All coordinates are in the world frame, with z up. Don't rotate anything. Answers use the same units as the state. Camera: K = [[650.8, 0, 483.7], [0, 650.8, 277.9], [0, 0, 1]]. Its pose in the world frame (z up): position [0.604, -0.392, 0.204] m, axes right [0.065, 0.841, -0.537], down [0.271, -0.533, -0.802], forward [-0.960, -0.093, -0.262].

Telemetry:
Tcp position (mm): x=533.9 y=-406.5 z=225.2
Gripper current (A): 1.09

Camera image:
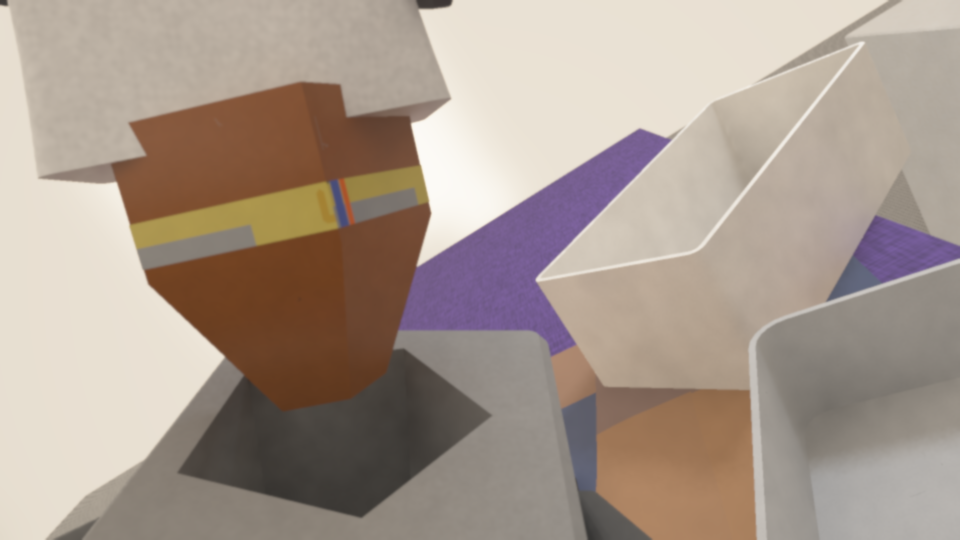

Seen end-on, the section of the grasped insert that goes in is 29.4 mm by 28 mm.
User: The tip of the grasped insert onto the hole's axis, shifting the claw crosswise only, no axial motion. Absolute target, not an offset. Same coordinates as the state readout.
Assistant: x=536.7 y=-405.6 z=224.3

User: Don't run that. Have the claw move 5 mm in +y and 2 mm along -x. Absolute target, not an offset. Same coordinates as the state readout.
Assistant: x=531.9 y=-401.5 z=225.2
